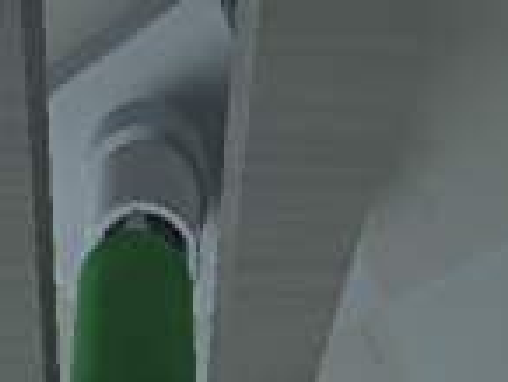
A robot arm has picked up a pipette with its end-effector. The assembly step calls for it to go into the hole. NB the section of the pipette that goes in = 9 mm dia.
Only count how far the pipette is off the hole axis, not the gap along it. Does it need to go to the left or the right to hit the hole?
right
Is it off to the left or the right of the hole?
left
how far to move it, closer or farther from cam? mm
farther, 10.7 mm
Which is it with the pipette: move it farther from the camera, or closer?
Move it farther from the camera, 10.7 mm.
